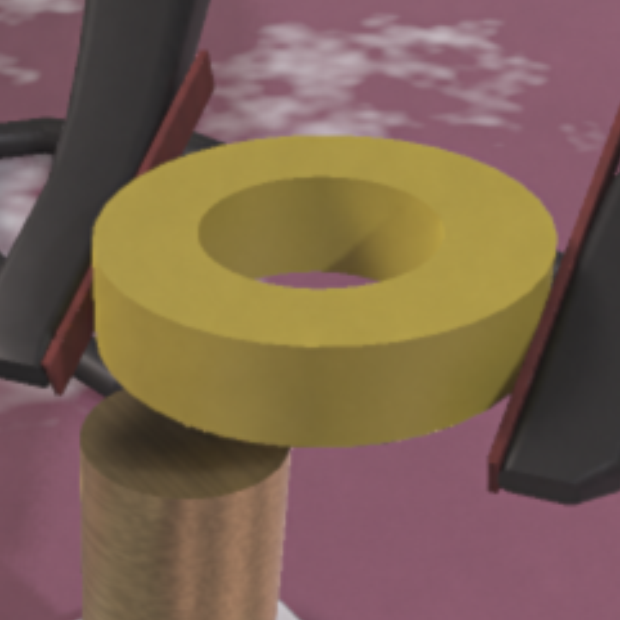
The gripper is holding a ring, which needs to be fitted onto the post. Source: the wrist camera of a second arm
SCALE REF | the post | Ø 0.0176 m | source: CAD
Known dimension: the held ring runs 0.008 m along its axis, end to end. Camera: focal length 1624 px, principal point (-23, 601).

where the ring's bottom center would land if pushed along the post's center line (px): (303, 444)
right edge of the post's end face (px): (291, 440)
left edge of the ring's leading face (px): (97, 325)

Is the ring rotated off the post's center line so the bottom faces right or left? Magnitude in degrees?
right, 2 degrees

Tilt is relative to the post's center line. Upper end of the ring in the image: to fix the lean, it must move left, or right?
right
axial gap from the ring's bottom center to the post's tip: 0.0110 m
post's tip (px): (184, 435)
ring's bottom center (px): (313, 327)

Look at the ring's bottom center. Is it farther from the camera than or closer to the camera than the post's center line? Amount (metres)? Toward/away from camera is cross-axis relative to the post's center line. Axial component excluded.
closer, 0.0005 m

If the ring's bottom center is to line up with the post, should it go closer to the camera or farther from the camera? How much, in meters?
farther, 0.0005 m

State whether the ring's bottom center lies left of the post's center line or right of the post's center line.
right
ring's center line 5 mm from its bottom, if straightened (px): (318, 270)

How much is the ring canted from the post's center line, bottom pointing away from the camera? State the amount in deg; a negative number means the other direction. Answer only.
-1
